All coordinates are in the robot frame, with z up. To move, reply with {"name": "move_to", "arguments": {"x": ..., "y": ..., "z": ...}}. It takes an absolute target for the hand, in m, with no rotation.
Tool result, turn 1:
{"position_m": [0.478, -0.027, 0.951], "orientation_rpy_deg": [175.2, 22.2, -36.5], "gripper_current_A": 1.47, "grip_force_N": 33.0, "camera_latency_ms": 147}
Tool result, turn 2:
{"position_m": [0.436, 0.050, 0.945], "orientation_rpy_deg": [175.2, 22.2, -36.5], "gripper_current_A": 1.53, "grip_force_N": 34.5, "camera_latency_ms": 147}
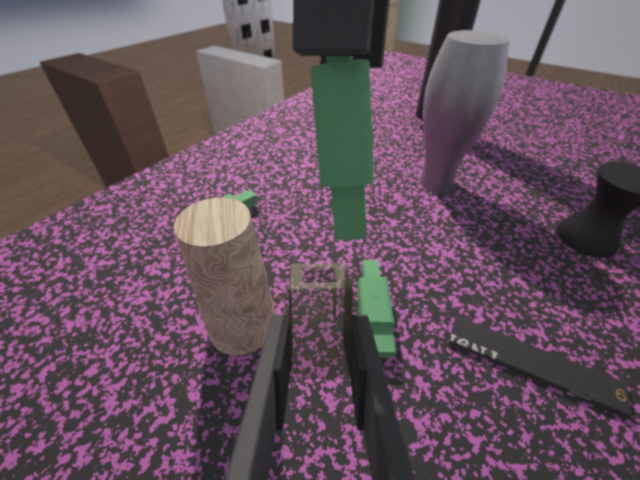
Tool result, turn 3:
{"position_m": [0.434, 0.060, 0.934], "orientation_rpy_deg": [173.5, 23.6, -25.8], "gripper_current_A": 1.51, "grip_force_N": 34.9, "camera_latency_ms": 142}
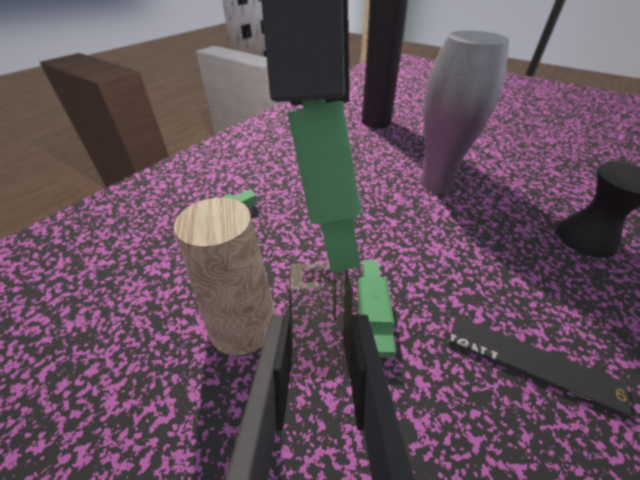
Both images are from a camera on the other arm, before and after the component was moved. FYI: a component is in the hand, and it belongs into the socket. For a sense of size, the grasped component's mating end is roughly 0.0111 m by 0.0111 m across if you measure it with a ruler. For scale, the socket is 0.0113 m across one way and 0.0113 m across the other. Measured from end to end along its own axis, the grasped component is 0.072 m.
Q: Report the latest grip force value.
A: 34.9 N

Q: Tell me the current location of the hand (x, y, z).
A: [0.434, 0.060, 0.934]

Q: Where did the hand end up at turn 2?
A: [0.436, 0.050, 0.945]
